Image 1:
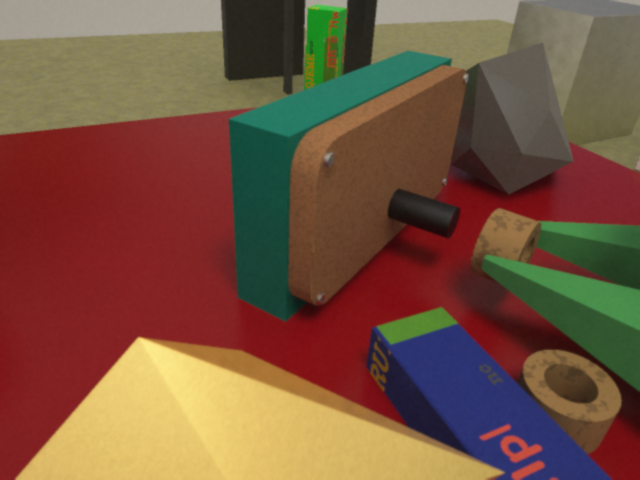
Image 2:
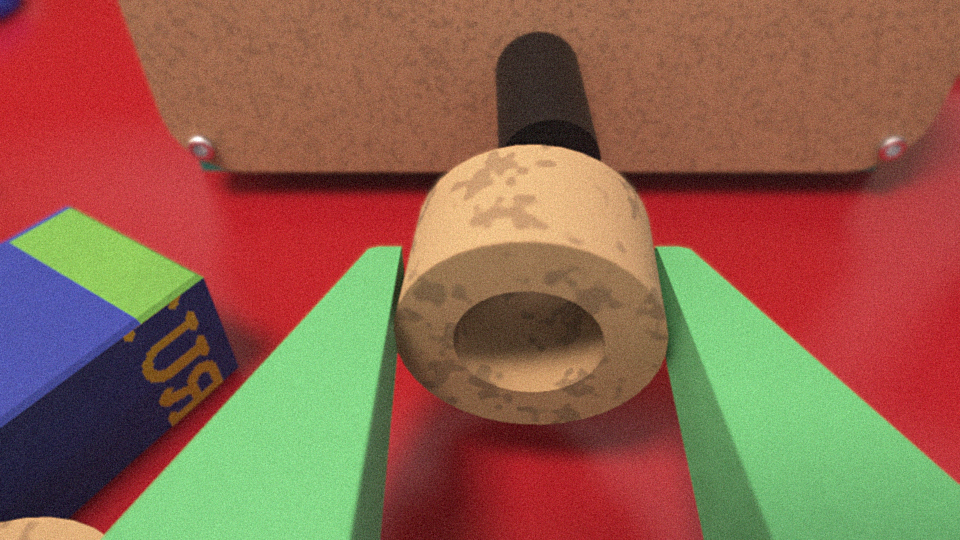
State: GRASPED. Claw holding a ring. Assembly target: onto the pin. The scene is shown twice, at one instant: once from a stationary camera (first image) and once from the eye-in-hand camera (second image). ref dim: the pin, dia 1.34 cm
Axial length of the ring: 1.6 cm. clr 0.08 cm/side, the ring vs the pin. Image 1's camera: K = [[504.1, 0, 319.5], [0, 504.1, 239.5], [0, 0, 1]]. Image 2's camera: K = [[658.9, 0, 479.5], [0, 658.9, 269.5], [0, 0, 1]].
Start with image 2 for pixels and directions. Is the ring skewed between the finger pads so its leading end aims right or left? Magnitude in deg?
5 deg right

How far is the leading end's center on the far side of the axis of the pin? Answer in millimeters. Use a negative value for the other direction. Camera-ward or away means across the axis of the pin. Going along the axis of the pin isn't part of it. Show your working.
Image 2: leading end at (531, 243), pin at (549, 164)
Image 1: leading end at (486, 240), pin at (453, 223)
Let g be the gap along the axis, d the offset away from image 2's camera, and s the offset to the right in image 2
s ≈ -3.3 mm
In image 2 it looks 8.6 mm out along the axis: 0.56 g + 0.83 d + 0.03 s = 8.6
In image 1 it looks 13.8 mm out along the axis: 0.98 g + 0.14 d + 0.17 s = 13.8
Solving: g = 14.6 mm, d = 0.7 mm
Answer: 0.7

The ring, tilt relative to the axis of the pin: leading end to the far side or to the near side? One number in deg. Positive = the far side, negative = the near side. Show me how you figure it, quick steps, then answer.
Leading end at (531, 243)
10 mm back along its center line: (529, 304)
If it were straight, that would be at (537, 304)
The difference has a component of 1.1 px to the near side
At about 6.59 px/mm, that's 1.1 / 6.59 = 0.2 mm
Its back end leans asin(0.2 / 10) = 1° that way, so its leading end points to the far side
Answer: 1

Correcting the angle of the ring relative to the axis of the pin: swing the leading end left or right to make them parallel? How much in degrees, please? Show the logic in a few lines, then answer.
Leading end at (531, 243)
10 mm back along its center line: (529, 304)
If it were straight, that would be at (537, 304)
The difference has a component of 7.6 px left
At about 9.5 px/mm, that's 7.6 / 9.5 = 0.8 mm
Its back end leans asin(0.8 / 10) = 5° that way, so its leading end points right
Answer: 5 deg left
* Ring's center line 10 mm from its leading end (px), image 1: (511, 250)
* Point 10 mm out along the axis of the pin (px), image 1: (477, 231)
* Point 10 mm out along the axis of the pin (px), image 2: (556, 211)
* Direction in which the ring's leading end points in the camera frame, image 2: [0.08, -0.67, 0.73]
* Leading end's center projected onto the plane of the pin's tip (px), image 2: (525, 171)
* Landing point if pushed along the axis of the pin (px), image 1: (450, 228)

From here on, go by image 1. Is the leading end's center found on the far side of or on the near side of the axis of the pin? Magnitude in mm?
2.2 mm to the near side

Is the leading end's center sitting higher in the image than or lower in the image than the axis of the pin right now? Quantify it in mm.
2.5 mm lower
